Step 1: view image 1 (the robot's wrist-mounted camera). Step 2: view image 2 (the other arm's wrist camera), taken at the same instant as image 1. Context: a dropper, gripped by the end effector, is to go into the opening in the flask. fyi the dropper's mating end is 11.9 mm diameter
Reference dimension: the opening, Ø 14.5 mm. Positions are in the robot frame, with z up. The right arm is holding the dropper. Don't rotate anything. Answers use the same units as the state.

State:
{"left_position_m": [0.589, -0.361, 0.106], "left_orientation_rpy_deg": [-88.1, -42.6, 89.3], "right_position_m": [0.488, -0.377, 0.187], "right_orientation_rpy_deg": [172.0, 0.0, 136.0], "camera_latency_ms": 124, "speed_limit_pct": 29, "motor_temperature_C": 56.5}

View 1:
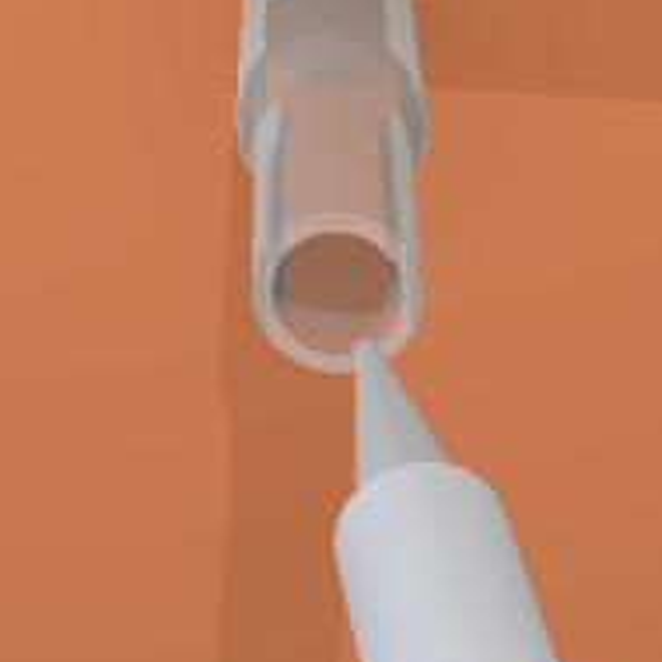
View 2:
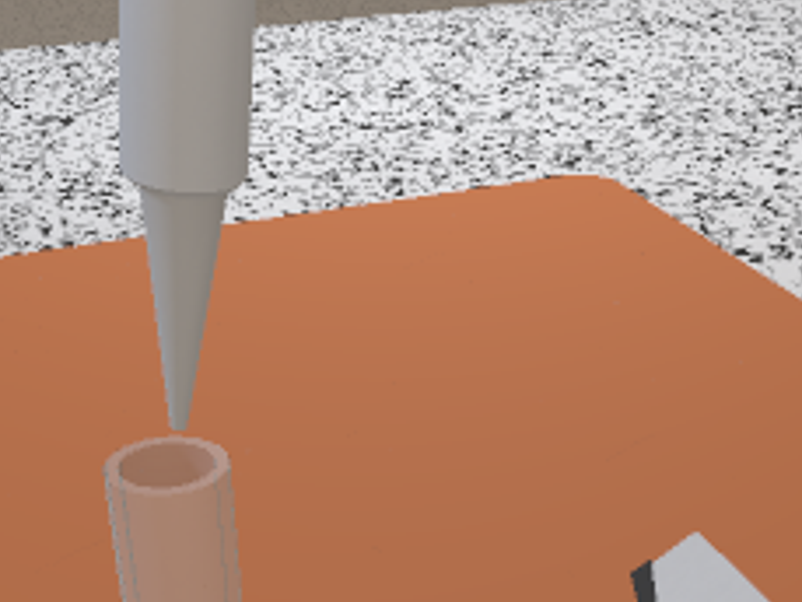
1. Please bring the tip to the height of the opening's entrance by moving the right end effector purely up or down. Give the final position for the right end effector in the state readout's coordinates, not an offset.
[0.488, -0.377, 0.180]

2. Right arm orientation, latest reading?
[172.0, 0.0, 136.0]

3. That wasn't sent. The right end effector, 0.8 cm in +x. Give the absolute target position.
[0.496, -0.377, 0.187]
